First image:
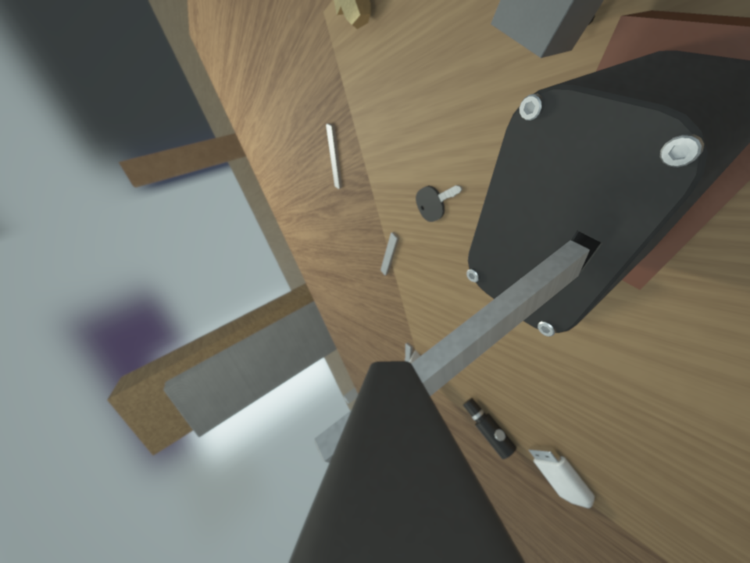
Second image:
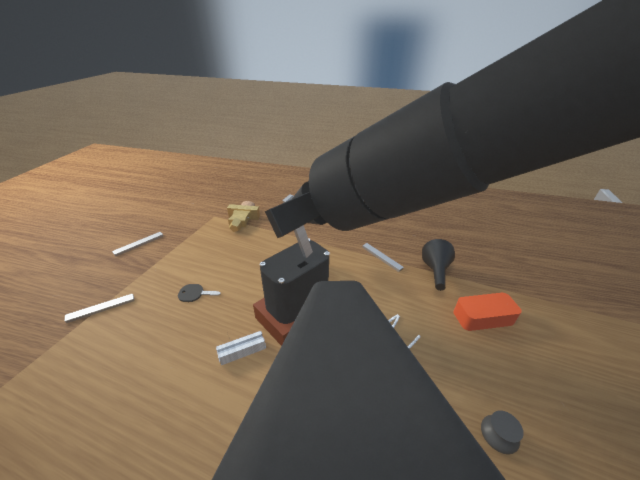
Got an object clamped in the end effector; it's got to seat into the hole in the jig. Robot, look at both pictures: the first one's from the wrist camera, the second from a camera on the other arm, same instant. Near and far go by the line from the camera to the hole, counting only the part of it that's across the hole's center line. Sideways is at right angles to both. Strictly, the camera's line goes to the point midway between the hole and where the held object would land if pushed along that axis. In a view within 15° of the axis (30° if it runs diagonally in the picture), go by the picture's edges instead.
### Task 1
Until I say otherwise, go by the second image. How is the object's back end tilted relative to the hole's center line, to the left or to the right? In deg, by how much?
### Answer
13.4° left

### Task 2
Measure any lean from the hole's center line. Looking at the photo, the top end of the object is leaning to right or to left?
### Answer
left

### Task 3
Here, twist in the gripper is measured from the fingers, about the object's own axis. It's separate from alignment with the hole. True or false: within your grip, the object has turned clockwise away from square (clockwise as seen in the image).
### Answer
True

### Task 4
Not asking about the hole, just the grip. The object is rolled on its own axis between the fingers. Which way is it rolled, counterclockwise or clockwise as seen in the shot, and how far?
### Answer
Clockwise, 6.2°

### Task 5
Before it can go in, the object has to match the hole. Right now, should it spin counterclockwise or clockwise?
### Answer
clockwise

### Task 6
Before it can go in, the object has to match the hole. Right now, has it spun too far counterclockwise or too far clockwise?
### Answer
counterclockwise

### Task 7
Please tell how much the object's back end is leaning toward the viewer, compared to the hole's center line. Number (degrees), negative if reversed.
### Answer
6.0

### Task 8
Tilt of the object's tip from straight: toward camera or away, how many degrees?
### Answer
Away, 6.0°

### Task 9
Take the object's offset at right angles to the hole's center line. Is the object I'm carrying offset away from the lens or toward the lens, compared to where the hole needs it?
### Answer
It's offset away from the lens.

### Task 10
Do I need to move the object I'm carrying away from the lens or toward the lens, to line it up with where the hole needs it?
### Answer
I need to move it toward the lens.

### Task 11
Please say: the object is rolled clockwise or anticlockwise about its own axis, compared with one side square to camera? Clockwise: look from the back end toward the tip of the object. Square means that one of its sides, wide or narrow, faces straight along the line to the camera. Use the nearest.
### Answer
Anticlockwise
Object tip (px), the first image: (575, 257)
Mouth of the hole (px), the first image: (578, 252)
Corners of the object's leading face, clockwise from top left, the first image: (573, 241), (588, 249), (578, 272), (564, 265)
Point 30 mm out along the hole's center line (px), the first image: (508, 309)
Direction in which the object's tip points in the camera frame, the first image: [0.81, -0.56, 0.18]
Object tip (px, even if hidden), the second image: (308, 254)
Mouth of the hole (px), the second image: (302, 264)
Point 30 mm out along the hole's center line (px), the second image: (301, 239)
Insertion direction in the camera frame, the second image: [-0.01, 0.80, 0.60]
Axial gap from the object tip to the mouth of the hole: 11 mm
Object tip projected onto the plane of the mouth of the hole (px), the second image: (308, 262)
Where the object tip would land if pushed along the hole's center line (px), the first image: (598, 239)

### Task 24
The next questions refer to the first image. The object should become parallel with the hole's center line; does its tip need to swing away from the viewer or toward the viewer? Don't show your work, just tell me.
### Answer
Away
